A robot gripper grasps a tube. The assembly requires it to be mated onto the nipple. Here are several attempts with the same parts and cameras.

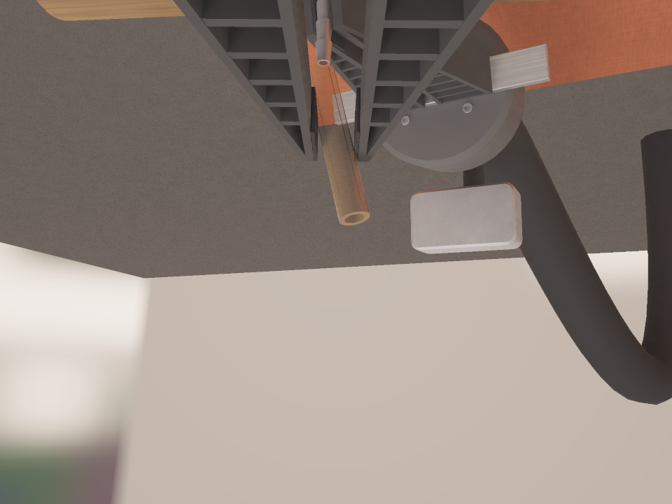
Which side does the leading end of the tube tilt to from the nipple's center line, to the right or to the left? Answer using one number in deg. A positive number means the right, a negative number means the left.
-11.8
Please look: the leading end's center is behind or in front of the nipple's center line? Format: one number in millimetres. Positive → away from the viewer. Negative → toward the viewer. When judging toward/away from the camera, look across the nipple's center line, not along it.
-0.9
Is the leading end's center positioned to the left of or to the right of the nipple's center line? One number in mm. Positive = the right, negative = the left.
-1.0
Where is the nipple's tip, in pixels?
(323, 63)
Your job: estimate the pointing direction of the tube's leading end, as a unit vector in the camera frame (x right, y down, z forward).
[-0.20, -0.92, 0.34]

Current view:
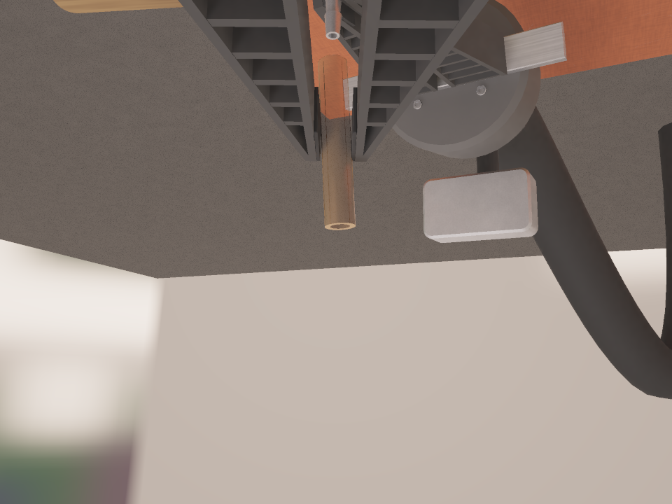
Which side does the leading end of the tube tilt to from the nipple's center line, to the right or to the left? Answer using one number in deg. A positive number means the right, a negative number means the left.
-3.3
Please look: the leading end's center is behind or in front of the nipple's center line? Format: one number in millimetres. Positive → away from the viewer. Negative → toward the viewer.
+1.4
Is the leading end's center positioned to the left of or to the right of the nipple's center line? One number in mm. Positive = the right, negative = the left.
0.0
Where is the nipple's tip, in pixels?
(332, 35)
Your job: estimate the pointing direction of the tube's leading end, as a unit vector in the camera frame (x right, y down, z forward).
[-0.04, -0.98, 0.18]
